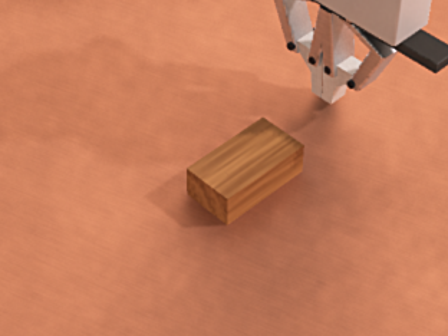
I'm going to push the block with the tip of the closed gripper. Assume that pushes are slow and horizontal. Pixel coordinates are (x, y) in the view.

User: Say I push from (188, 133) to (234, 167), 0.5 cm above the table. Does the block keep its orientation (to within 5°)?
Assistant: Yes

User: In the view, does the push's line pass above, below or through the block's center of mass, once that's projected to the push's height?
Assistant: Through it

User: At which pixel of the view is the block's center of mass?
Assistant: (245, 169)

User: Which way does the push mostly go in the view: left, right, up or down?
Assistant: right
